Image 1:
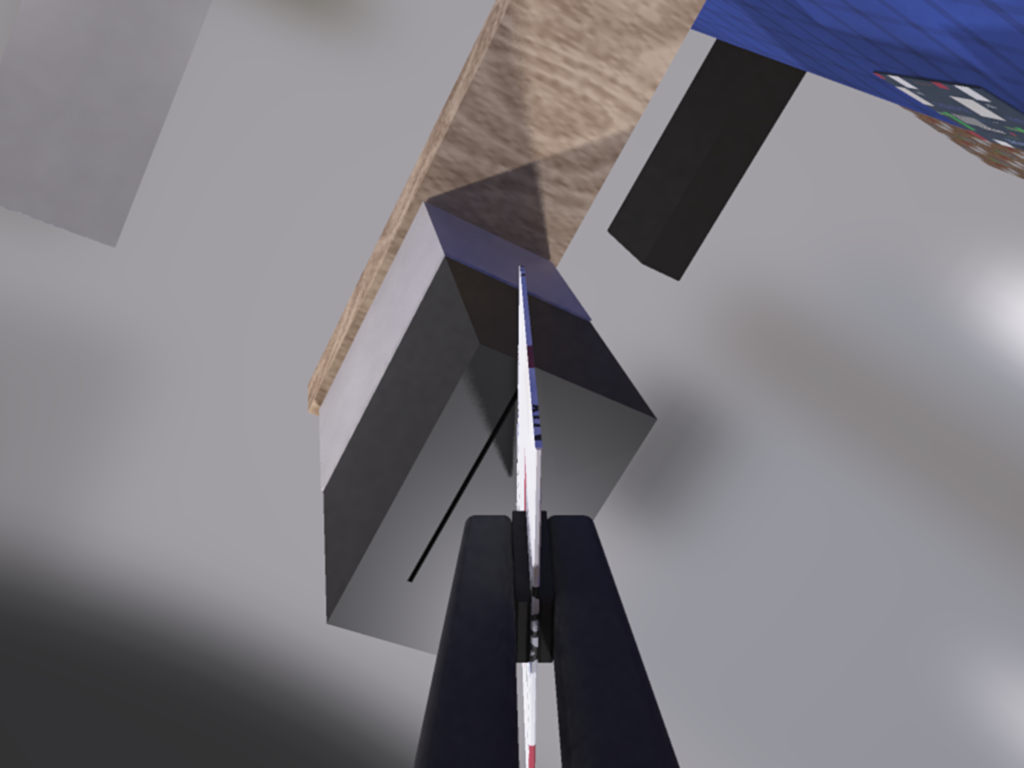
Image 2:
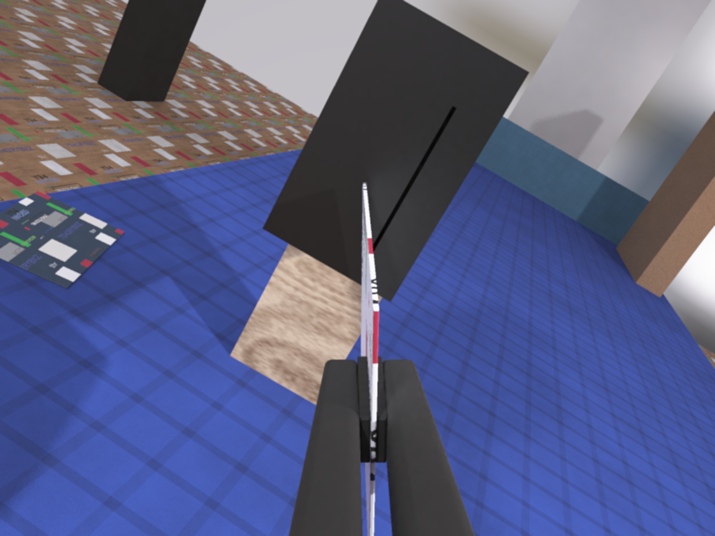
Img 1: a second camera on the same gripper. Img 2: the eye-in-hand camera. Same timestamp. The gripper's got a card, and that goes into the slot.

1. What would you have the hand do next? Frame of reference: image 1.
Tilt the card's back end 8 deg right and 8 deg farther from the camera, pivoting on its tip. Roll it 28 deg clockwise, as seen from its back end. Move the card 18.5 mm left and 19.9 mm farther from the camera. Then guide it straight in.

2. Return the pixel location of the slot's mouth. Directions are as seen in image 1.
(463, 488)

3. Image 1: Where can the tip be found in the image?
(520, 390)

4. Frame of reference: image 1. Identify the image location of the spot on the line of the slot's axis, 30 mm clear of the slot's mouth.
(484, 570)

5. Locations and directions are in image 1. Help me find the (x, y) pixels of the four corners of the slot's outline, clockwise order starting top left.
(516, 389), (521, 391), (413, 579), (408, 577)

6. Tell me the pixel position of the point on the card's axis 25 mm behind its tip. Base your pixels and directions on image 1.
(523, 440)

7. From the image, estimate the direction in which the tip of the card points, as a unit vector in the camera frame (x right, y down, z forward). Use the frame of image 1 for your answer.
[-0.01, -0.36, 0.93]

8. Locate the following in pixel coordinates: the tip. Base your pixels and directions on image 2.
(363, 270)

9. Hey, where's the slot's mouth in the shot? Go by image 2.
(406, 190)

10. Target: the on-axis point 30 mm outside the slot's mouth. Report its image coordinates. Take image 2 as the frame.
(395, 211)

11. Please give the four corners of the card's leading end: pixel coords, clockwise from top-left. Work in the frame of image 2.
(362, 187), (366, 187), (363, 346), (360, 346)

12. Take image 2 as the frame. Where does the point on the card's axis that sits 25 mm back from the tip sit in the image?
(365, 305)

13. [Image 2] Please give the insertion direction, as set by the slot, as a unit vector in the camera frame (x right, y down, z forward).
[0.16, -0.28, 0.95]

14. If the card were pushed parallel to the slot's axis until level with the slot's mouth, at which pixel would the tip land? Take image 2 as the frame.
(364, 268)

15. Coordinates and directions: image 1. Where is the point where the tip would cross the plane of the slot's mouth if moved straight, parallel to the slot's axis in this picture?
(518, 385)

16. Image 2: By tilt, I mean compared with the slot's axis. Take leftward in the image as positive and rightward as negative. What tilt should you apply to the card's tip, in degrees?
-10°

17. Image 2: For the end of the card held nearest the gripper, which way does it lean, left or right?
right

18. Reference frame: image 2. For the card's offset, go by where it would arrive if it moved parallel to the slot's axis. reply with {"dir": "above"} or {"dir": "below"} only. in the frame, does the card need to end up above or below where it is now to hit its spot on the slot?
{"dir": "above"}
